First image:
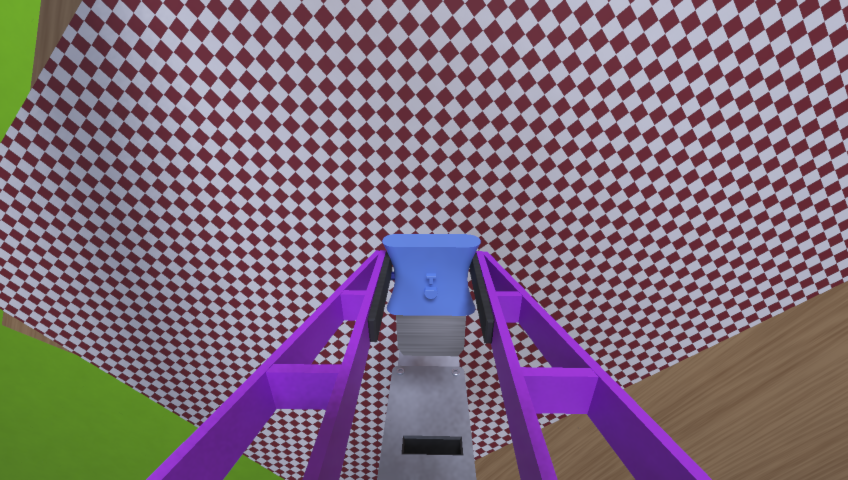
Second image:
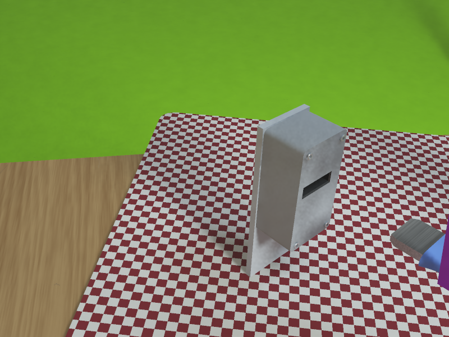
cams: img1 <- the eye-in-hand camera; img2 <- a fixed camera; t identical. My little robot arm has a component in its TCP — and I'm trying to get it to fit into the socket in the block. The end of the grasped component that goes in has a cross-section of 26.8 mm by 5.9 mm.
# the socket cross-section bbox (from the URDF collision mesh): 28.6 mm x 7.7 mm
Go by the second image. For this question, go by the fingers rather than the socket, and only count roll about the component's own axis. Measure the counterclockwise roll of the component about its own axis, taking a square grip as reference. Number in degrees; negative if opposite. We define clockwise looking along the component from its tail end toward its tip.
0
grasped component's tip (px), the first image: (430, 351)
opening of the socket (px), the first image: (432, 445)
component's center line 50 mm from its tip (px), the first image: (431, 243)
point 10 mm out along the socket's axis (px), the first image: (432, 432)
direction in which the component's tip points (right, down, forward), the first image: [0.00, 0.91, 0.42]
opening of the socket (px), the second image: (317, 185)
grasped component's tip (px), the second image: (400, 229)
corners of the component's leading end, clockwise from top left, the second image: (391, 234), (411, 218), (409, 224), (389, 240)
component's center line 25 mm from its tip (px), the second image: (437, 250)
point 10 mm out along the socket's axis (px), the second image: (328, 191)
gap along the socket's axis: 64.4 mm
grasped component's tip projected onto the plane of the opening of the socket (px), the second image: (318, 181)
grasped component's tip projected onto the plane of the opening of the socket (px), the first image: (430, 449)
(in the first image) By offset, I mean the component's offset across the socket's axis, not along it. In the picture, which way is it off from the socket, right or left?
left
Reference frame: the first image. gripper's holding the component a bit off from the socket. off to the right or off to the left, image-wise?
to the left
